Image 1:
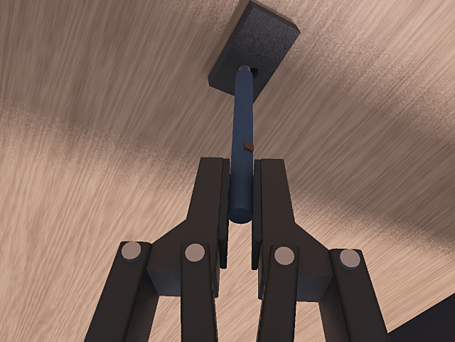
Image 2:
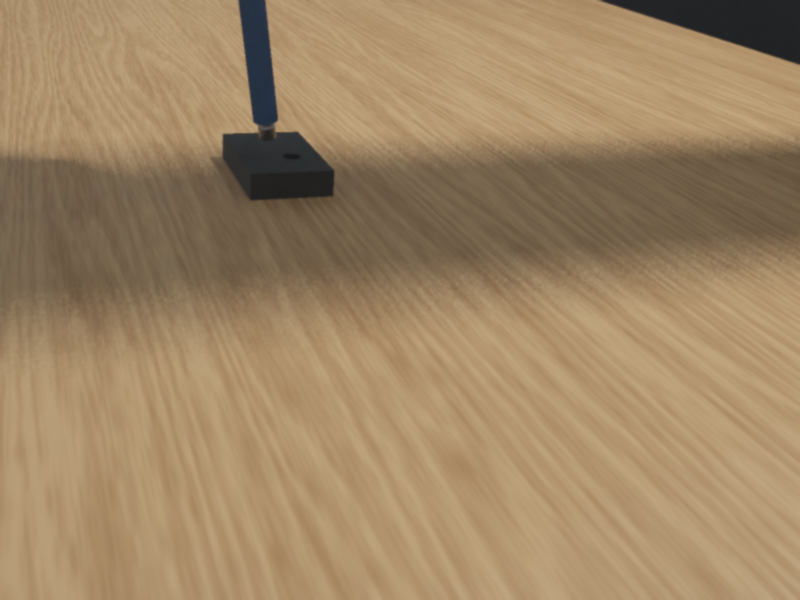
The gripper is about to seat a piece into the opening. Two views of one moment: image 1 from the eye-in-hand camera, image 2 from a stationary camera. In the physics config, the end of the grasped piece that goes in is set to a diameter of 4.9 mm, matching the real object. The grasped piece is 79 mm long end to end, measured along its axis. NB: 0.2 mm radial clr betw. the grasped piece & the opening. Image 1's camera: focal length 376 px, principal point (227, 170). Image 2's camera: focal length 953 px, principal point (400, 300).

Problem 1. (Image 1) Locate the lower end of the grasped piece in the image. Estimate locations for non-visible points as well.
(244, 69)

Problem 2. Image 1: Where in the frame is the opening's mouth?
(253, 73)

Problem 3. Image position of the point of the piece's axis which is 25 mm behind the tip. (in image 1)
(243, 103)

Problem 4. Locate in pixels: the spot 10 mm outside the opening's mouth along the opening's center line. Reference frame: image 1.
(257, 84)

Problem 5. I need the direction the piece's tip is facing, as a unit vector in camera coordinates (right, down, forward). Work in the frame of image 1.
[0.05, -0.70, 0.71]

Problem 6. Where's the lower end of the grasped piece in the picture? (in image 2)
(267, 137)

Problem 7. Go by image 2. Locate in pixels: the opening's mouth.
(291, 156)

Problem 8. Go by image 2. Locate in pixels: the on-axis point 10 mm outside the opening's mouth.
(292, 122)

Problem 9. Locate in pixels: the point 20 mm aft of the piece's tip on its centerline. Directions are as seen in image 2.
(259, 70)

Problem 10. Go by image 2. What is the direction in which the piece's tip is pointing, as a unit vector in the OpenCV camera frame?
[0.03, 0.83, 0.56]

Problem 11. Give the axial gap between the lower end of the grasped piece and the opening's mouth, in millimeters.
5.3

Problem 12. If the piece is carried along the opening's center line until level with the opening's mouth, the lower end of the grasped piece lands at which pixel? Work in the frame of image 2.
(267, 155)

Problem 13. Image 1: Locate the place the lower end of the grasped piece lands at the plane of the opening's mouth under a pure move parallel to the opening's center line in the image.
(242, 63)

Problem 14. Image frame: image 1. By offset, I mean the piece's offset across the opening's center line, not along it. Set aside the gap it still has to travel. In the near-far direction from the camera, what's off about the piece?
It's too near the camera.

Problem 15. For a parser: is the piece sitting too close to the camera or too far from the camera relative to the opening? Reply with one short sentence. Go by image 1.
It is too close to the camera.

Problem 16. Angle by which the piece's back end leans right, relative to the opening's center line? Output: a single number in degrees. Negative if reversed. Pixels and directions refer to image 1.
-10.0

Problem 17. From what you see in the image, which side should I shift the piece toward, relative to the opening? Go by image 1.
The right
